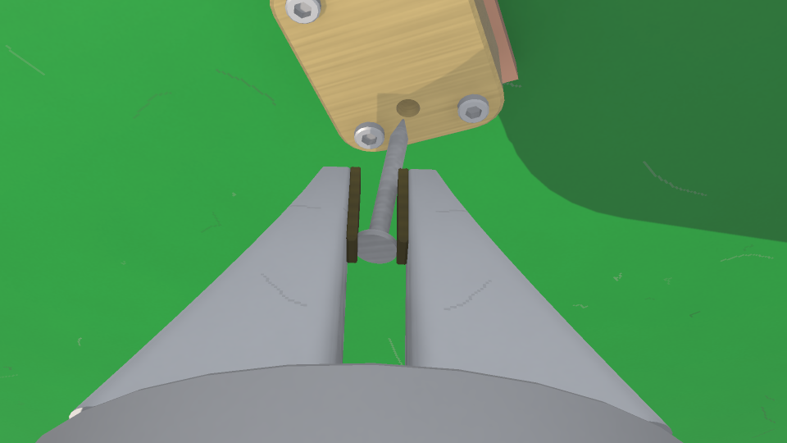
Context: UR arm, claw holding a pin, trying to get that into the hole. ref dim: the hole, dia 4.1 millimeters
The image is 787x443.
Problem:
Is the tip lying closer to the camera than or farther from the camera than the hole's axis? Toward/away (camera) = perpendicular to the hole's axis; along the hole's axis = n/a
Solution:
Farther
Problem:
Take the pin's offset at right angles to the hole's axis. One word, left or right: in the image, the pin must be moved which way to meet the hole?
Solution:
right
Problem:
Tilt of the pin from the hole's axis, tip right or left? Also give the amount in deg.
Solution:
8° right
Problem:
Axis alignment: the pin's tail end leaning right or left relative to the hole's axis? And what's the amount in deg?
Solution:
8° left
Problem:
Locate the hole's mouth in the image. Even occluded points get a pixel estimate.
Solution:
(408, 108)
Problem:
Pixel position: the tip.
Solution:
(403, 120)
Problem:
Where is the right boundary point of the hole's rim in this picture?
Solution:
(420, 108)
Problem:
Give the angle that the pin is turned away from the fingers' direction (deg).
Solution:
8
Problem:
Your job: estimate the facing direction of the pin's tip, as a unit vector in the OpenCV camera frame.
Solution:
[0.16, -0.75, 0.64]
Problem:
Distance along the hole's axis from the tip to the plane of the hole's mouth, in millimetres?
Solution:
2.1 mm
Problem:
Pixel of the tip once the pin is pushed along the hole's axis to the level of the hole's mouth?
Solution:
(403, 111)
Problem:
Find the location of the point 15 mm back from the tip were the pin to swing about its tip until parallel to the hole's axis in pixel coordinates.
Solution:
(403, 184)
